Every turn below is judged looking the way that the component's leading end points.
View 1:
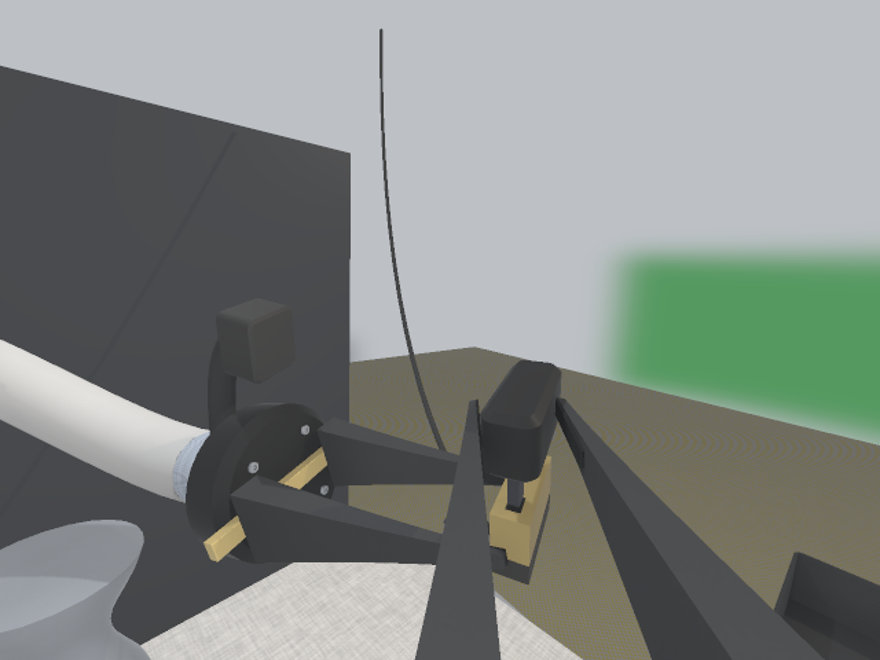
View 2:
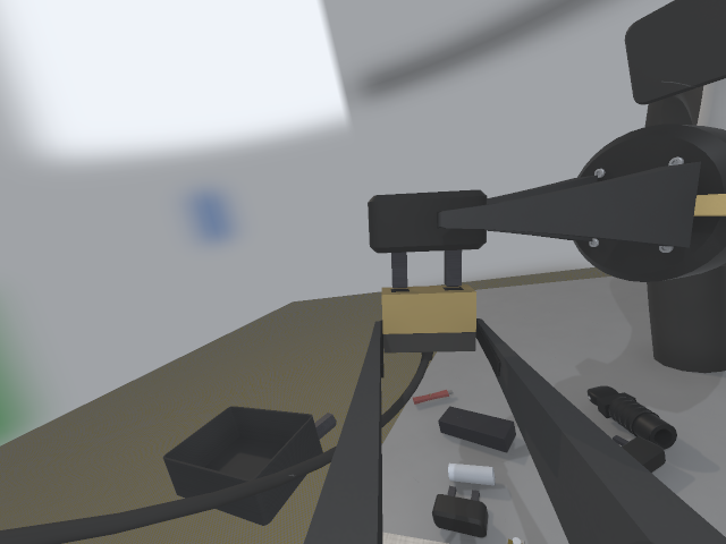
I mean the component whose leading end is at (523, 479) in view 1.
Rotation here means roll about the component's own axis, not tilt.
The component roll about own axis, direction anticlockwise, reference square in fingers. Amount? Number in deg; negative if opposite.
-23
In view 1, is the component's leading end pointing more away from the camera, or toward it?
away
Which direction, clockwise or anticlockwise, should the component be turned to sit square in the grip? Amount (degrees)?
23° anticlockwise
